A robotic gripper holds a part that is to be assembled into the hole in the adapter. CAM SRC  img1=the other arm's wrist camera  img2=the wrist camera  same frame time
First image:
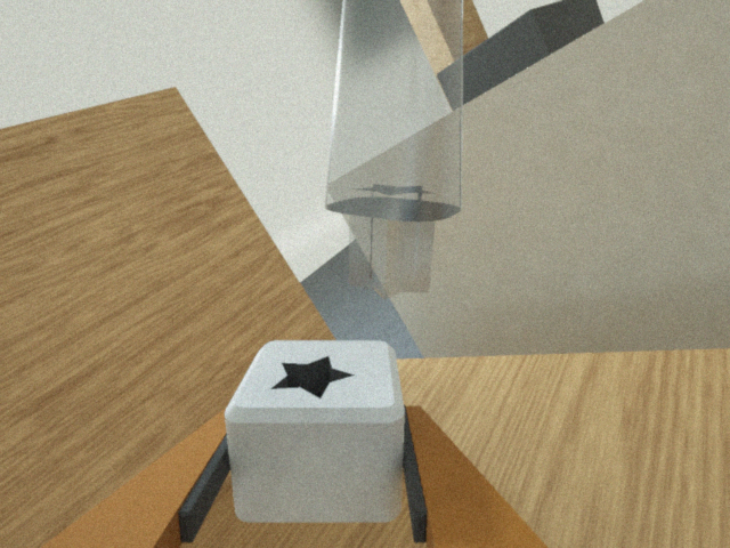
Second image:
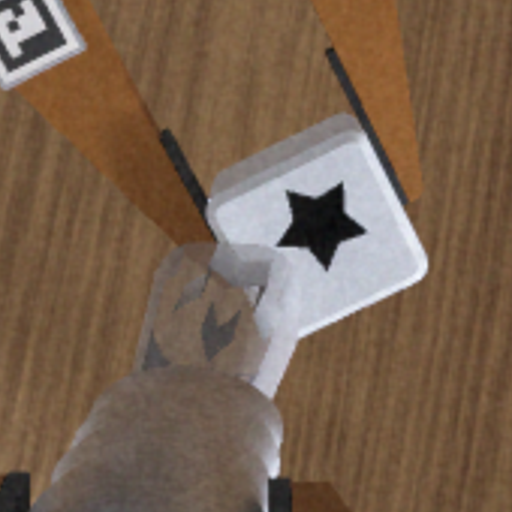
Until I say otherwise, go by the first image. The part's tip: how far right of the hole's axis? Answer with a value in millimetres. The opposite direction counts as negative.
15
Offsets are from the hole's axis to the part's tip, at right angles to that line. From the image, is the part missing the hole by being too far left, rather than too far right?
No
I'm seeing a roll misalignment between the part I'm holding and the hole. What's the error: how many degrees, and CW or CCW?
28° CW
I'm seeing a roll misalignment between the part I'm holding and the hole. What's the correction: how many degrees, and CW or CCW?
28° CCW
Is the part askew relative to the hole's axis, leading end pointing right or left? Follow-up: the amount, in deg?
1 deg left
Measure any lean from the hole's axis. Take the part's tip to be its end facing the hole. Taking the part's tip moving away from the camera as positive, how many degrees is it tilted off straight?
4°
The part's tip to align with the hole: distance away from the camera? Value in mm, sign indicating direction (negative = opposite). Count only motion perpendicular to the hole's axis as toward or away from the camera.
3
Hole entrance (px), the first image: (311, 375)
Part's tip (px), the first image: (389, 284)
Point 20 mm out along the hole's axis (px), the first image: (307, 280)
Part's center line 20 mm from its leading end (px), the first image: (395, 172)
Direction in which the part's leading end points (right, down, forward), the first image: [-0.02, 0.94, 0.34]
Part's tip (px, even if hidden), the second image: (234, 284)
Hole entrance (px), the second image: (320, 224)
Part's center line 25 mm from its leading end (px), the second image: (218, 330)
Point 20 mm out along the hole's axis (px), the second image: (326, 255)
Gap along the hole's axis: 20 mm
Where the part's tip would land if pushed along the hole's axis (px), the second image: (237, 250)
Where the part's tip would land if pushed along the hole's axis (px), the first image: (388, 381)
